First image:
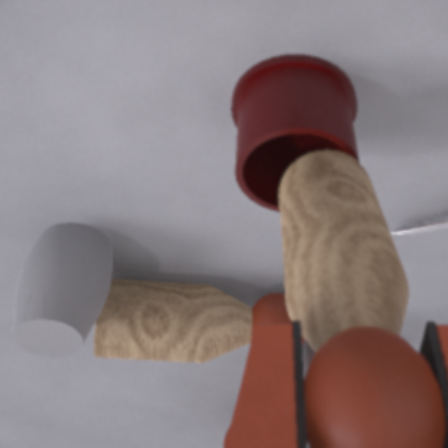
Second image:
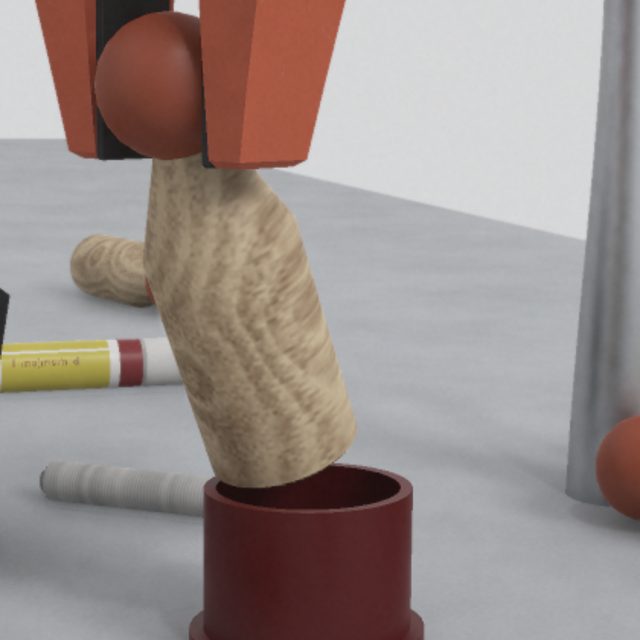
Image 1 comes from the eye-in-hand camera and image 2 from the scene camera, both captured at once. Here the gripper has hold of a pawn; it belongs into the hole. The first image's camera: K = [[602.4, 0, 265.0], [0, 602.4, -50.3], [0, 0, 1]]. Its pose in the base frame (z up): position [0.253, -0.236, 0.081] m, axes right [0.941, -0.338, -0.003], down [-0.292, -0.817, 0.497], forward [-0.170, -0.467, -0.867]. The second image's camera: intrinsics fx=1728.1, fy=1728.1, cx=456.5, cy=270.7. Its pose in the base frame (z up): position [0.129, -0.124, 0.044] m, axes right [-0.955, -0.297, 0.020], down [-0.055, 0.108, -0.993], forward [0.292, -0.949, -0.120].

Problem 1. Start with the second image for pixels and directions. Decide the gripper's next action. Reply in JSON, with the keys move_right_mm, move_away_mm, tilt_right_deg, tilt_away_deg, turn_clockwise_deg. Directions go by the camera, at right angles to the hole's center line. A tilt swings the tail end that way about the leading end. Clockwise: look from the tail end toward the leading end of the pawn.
{"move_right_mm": 3.4, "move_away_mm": -5.9, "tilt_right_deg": 16, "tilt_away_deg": 17, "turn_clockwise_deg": 0}
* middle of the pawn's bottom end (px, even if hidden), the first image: (325,194)
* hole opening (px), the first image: (297,173)
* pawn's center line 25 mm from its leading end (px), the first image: (340,262)
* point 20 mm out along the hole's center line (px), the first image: (301,251)
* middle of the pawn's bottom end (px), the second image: (285,448)
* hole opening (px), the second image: (308,486)
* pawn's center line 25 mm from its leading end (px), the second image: (237,298)
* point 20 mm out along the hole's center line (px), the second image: (310,348)
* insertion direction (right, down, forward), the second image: [-0.02, 0.99, 0.12]
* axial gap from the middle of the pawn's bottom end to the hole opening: 0.004 m
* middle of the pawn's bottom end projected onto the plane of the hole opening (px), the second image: (285,476)
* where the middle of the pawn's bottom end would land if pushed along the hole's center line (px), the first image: (324,179)

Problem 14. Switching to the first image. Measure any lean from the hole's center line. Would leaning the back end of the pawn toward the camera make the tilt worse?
Yes

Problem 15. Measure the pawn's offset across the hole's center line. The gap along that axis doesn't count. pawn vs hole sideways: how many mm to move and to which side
6 mm, left

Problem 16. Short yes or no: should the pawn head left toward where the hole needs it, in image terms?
Yes

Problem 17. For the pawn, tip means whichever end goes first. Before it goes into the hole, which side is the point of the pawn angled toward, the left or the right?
It's angled toward the left.

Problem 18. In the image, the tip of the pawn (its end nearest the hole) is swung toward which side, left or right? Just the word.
left
